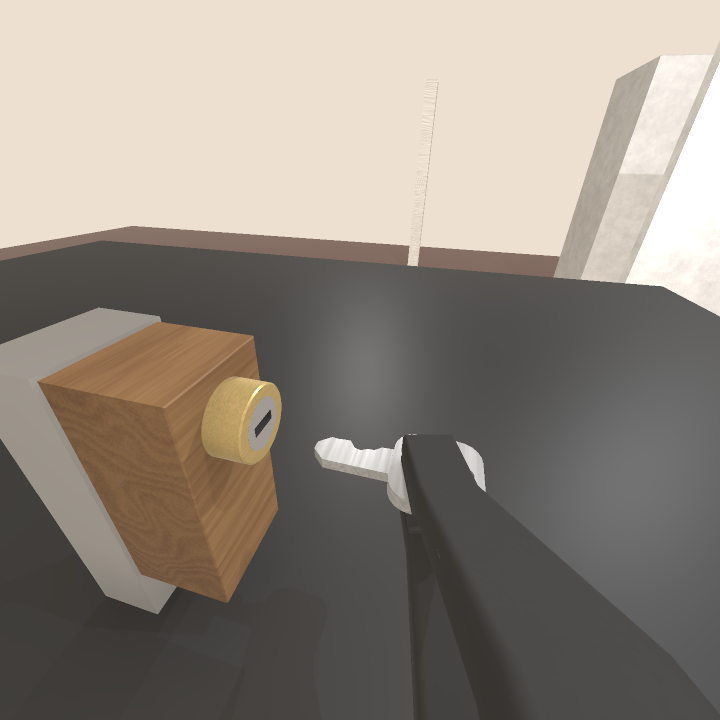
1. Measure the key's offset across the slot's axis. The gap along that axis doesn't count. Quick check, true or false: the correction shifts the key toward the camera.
True
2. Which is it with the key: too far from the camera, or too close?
Too far from the camera, 1.8 mm.
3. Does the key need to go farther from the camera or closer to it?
Closer to the camera, by 1.8 mm.
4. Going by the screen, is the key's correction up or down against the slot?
The correction is up on the screen.
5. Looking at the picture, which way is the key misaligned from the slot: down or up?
Down
